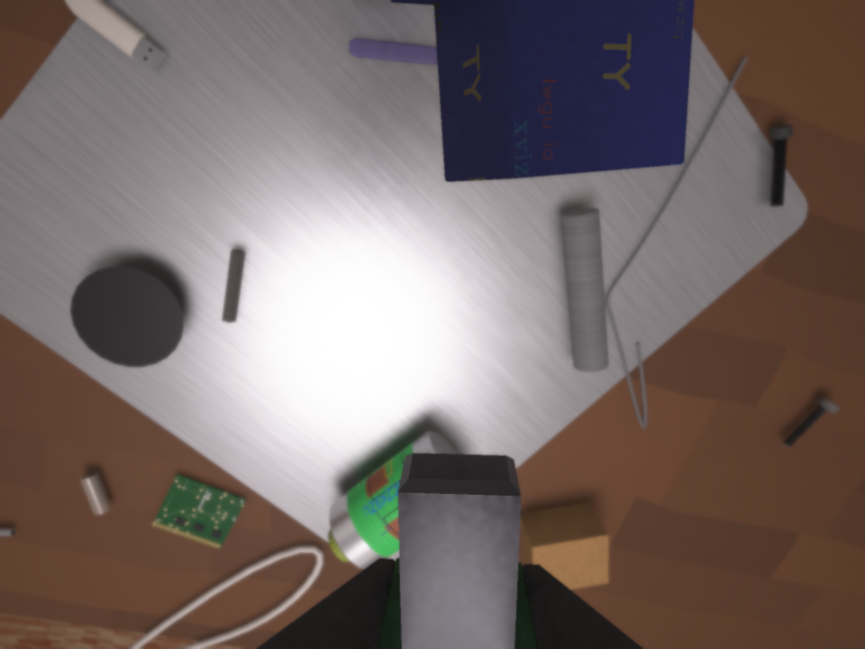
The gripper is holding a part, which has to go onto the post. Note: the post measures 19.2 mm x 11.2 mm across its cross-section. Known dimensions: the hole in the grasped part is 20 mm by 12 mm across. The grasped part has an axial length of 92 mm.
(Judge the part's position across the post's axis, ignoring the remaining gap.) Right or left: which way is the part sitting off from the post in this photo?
right
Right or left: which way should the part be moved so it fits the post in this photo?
left
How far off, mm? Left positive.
-13 mm
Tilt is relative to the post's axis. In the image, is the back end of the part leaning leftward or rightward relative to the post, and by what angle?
Leftward, 4°
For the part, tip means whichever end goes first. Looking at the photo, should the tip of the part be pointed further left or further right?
It should be pointed further left.
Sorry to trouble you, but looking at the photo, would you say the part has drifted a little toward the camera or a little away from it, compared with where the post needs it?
toward
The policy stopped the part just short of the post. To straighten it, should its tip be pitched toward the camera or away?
Its tip should be pitched toward the camera.
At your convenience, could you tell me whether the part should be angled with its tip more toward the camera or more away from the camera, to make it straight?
Toward
